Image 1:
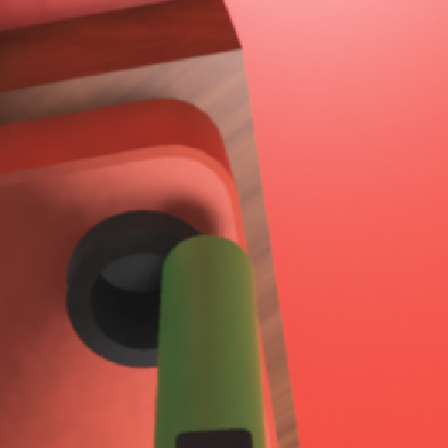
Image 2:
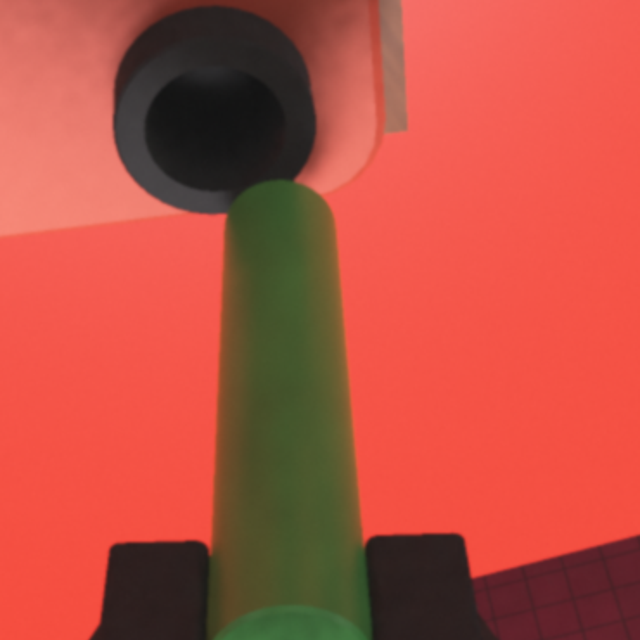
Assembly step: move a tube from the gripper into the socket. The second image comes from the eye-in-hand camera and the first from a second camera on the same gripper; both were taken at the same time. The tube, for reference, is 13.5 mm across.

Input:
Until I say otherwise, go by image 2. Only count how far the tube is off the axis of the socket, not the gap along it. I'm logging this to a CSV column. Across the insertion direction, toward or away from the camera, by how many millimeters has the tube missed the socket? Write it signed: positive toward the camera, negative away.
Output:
-10.3

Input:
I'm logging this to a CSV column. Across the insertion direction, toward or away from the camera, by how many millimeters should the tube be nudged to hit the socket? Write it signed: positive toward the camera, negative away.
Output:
10.3

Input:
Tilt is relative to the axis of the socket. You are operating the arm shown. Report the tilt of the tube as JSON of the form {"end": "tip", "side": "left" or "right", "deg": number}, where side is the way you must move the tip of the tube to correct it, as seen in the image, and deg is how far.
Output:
{"end": "tip", "side": "left", "deg": 3.1}

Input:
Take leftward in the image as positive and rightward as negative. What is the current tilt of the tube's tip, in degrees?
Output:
-3.1°

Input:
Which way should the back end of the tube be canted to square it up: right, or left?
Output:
It should be canted right.

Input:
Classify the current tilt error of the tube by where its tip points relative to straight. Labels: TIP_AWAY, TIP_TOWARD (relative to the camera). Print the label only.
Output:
TIP_AWAY

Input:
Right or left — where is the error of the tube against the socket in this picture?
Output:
Right
